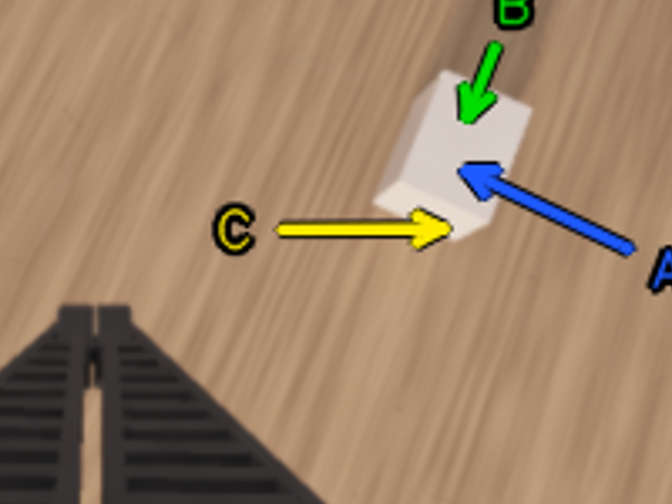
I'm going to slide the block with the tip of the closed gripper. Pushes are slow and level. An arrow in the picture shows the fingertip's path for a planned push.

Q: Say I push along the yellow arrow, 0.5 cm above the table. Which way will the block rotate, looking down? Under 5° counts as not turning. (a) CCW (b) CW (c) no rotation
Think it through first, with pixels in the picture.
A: The push goes from [282, 229] to [443, 228].
In the picture, it goes mostly right.
The center of mass is at [449, 156]. Projected to the push's height, it's at [440, 164].
The push's line passes below the center of mass.
Pushing right, below the center of mass, turns it counterclockwise.
Answer: a
